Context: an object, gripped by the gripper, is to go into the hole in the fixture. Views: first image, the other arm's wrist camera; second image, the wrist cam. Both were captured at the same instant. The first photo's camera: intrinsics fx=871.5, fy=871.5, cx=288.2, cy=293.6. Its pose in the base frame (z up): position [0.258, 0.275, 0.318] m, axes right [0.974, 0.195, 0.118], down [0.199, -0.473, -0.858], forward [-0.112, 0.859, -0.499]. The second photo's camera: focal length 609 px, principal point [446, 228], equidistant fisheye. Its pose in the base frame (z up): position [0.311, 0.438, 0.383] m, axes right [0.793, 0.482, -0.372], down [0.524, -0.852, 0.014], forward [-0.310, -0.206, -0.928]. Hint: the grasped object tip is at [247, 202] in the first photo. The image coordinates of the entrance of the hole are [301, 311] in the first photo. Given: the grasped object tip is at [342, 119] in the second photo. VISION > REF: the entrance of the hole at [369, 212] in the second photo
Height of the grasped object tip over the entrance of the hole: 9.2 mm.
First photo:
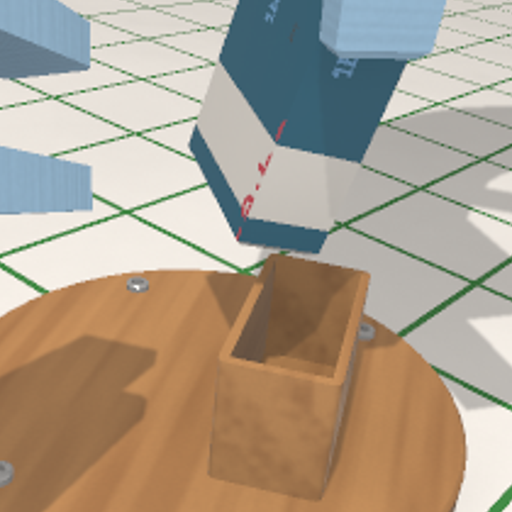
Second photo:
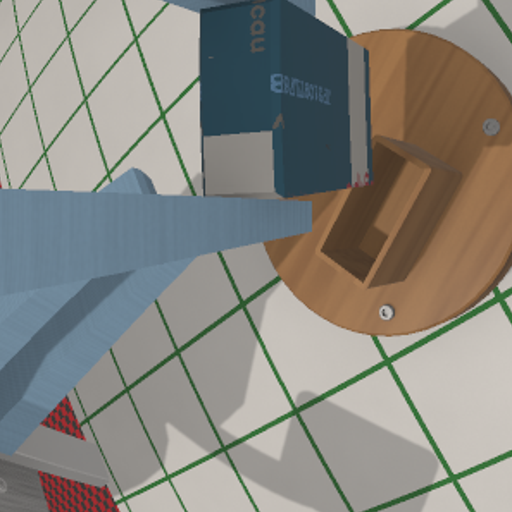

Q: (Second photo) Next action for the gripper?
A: Swing the object's rear end 3 deg up in the image and 14 deg farther from the camera, pivoting on its leading end. Twist it 32 deg clockwise, as seen from its rear end. Shift the object 22.9 mm down in the image and 6.9 mm closer to the camera. Then guide it straight in.
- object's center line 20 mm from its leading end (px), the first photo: [287, 103]
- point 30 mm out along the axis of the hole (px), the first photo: [326, 142]
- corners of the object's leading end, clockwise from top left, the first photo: [193, 154], [254, 167], [307, 255], [239, 244]
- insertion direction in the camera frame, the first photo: [-0.12, 0.86, 0.50]
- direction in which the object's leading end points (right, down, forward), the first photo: [-0.36, 0.80, 0.48]
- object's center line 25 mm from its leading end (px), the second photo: [306, 112]
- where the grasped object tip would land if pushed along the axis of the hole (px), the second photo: [360, 124]
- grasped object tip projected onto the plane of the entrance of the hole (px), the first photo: [242, 247]
